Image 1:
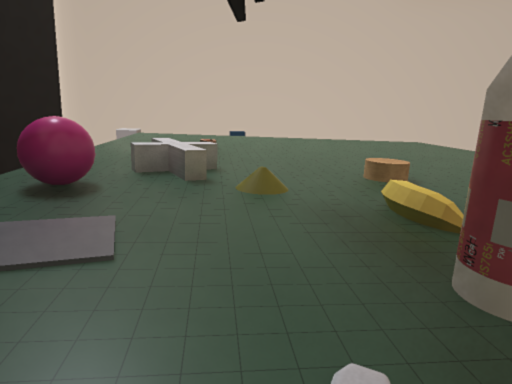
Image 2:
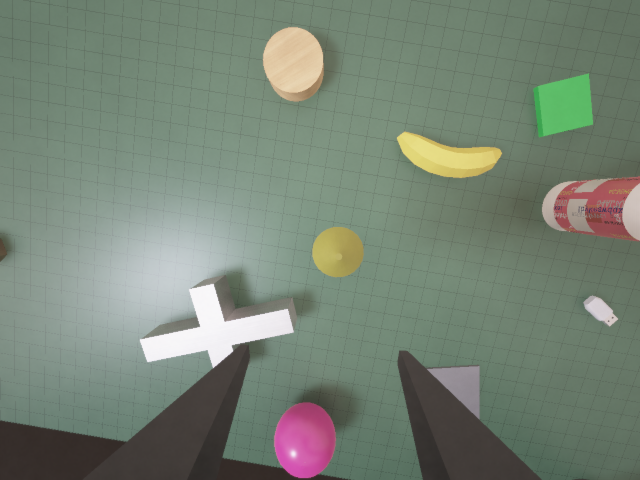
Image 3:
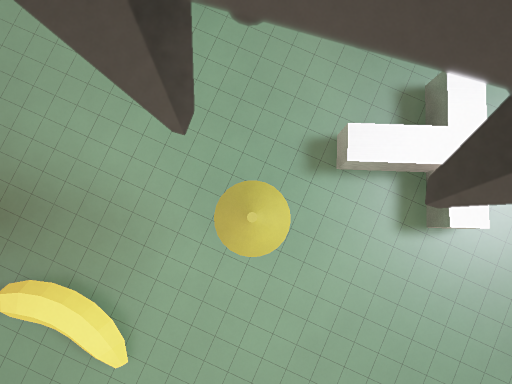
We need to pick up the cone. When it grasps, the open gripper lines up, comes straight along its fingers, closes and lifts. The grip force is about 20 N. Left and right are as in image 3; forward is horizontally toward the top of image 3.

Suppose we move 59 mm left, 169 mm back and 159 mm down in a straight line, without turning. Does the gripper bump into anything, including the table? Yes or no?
Yes
